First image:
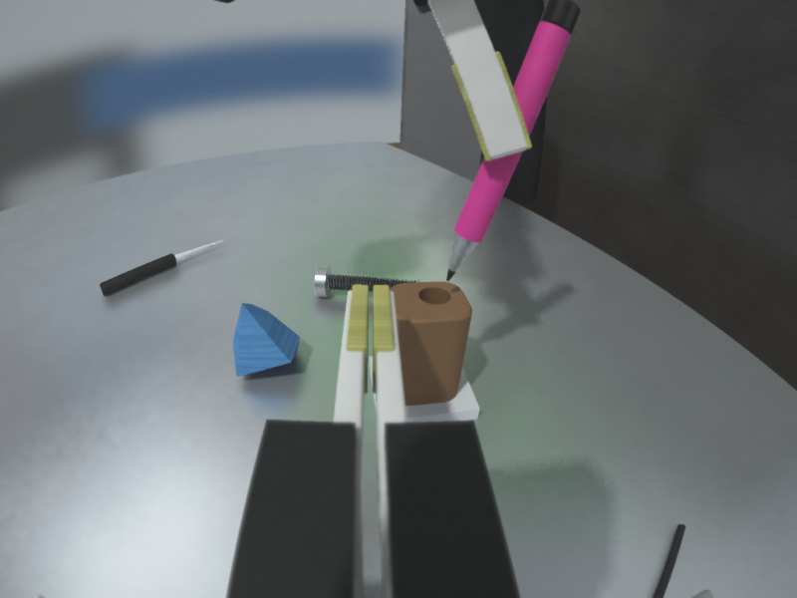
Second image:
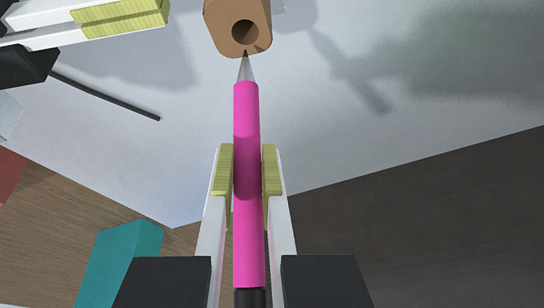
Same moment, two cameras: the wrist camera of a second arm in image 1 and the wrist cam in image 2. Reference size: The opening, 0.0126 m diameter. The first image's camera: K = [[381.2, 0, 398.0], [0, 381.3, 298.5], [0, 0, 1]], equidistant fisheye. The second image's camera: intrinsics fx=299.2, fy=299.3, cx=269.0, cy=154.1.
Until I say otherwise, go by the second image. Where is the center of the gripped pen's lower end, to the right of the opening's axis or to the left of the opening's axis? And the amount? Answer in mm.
0 mm

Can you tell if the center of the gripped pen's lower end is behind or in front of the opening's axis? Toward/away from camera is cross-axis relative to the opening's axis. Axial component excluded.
Behind

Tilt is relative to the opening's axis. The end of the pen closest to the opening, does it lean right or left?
It leans left.

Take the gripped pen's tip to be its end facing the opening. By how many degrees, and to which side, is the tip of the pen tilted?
2.0° to the left

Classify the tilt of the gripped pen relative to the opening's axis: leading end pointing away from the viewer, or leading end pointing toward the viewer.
Toward

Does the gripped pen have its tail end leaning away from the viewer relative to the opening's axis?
Yes

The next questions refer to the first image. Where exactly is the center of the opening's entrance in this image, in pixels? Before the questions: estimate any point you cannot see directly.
[434, 295]

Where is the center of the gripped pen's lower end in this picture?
[447, 280]

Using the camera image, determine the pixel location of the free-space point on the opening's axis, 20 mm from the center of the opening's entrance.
[439, 248]

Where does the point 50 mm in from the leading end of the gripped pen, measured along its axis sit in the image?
[502, 156]

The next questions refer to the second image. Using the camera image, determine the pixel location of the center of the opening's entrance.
[245, 32]

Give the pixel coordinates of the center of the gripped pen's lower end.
[245, 50]

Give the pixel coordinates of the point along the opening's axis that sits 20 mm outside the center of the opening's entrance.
[244, 59]

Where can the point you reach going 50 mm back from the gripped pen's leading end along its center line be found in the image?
[247, 154]

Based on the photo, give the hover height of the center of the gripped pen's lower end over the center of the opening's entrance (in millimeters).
7 mm

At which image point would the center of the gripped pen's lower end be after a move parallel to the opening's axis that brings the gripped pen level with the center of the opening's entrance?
[245, 41]

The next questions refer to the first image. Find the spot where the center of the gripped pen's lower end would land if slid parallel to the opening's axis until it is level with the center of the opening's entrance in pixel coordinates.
[445, 296]
